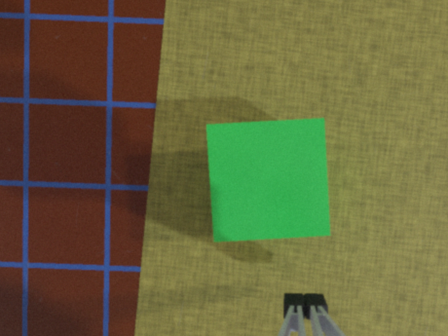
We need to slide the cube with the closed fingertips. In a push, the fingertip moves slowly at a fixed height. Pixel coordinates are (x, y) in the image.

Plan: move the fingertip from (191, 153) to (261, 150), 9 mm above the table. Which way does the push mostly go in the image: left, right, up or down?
right

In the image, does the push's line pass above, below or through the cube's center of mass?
Above it

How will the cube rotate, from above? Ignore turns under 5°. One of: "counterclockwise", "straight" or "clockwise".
clockwise
